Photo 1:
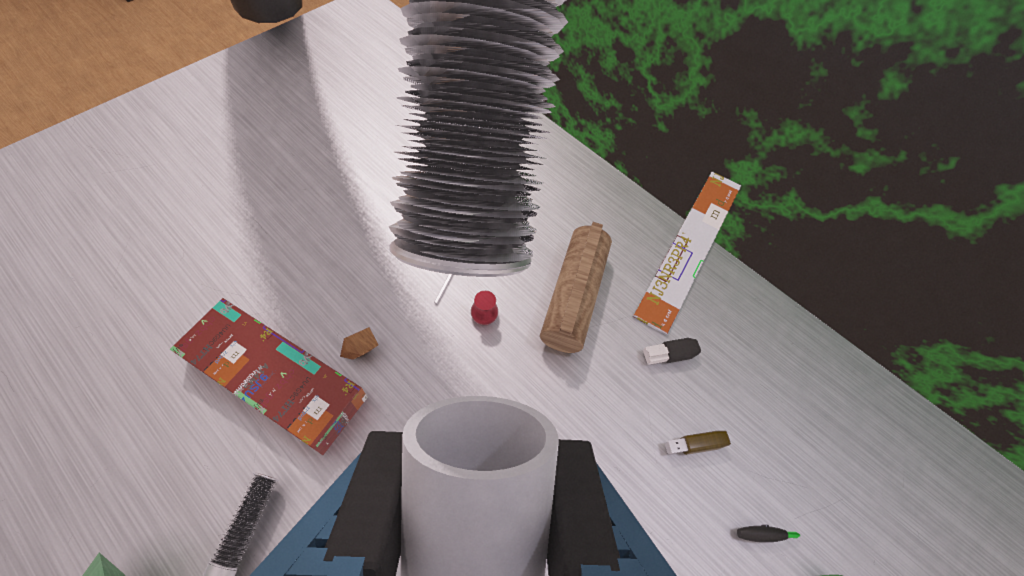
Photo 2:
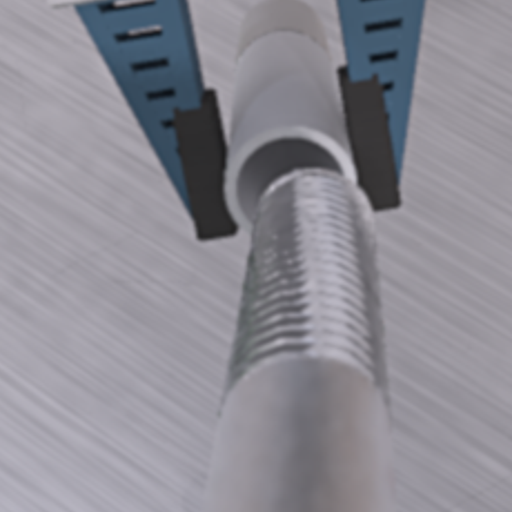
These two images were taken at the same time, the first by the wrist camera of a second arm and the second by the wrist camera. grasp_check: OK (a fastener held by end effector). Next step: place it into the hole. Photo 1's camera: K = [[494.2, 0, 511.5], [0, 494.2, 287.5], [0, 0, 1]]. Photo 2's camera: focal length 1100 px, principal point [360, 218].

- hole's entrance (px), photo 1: [481, 431]
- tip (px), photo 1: [461, 258]
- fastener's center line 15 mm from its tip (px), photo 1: [475, 114]
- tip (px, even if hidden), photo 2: [314, 222]
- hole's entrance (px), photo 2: [291, 189]
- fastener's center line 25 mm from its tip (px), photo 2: [310, 309]
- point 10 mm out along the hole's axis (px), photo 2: [292, 215]
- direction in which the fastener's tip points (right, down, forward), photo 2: [-0.02, -0.38, 0.93]
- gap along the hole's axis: 23.5 mm
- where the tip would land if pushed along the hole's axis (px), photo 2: [308, 160]
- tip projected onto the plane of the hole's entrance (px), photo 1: [452, 448]

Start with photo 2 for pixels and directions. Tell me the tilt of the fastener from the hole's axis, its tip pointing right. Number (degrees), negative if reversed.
3

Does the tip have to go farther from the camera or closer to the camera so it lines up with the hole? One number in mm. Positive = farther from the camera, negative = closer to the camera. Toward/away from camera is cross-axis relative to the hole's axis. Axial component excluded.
4.5

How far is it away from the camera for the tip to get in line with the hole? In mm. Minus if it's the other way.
4.5

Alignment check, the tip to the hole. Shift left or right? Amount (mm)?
2.9 mm left

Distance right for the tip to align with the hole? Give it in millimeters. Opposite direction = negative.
-2.9

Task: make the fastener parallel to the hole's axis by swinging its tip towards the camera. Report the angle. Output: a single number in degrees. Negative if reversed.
1

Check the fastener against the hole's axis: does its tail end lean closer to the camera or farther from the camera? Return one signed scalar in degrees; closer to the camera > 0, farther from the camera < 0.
1

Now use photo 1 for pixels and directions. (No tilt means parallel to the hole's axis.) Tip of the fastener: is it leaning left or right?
Left.

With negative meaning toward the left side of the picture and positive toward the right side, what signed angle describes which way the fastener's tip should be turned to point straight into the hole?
+3°
